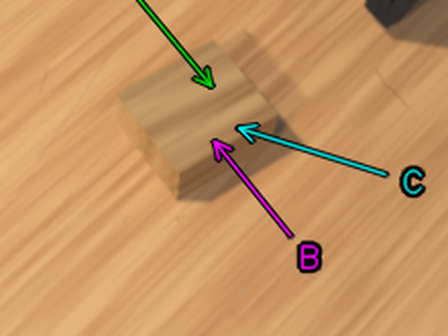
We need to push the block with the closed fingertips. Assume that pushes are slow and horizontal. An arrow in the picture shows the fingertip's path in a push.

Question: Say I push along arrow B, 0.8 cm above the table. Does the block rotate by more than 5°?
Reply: No.
